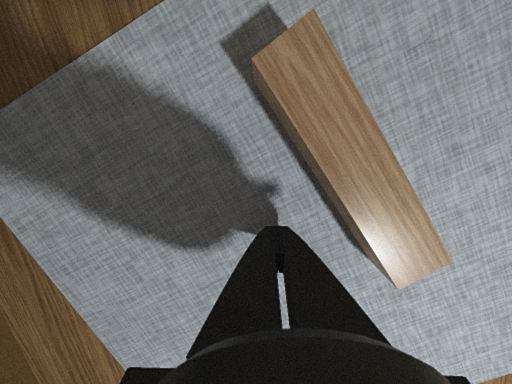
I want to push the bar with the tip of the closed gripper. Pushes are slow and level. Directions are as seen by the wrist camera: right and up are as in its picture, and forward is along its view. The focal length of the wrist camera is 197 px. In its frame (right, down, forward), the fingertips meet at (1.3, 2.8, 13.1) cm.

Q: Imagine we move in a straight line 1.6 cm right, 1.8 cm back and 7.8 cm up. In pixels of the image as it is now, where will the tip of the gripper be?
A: (306, 105)

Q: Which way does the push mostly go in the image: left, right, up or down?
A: up

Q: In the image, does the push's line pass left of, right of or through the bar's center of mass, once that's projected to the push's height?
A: Left of it

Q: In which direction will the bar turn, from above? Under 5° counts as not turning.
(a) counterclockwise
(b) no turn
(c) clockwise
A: c
